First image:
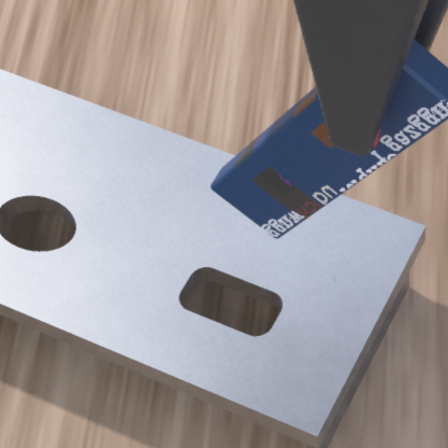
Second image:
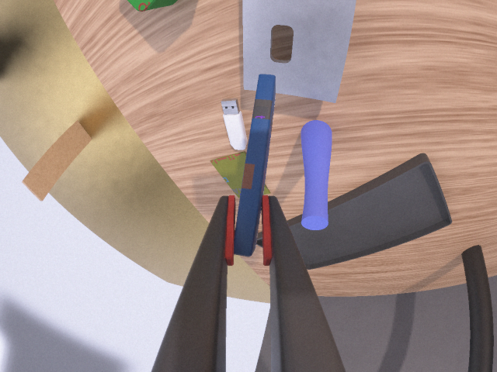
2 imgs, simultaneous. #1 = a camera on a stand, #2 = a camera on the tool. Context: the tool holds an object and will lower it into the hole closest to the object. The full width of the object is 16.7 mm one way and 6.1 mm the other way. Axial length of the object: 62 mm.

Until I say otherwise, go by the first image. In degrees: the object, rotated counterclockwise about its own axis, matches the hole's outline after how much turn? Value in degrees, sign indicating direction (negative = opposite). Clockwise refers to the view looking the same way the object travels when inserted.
0
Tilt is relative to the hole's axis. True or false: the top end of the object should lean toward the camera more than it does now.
False
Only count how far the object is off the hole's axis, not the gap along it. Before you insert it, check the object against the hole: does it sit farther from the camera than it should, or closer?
Closer
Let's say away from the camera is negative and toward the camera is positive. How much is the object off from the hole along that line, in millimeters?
+5 mm
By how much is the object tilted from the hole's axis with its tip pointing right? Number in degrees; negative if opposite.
-28
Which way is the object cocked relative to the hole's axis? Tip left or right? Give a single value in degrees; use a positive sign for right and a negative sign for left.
-28
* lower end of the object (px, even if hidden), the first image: (249, 203)
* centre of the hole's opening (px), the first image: (230, 301)
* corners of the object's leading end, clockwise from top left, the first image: (223, 169), (286, 218), (275, 237), (211, 188)
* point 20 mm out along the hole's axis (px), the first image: (222, 251)
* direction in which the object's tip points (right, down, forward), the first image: [-0.50, 0.32, 0.81]
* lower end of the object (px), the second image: (267, 85)
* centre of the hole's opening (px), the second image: (281, 44)
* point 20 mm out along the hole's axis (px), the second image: (277, 52)
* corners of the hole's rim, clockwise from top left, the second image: (271, 24), (294, 26), (290, 64), (269, 61)
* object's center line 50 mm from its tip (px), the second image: (249, 216)
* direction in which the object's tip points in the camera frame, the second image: [0.14, -0.98, 0.12]
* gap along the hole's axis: 0.043 m
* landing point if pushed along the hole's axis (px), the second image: (279, 58)
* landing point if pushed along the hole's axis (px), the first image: (264, 317)
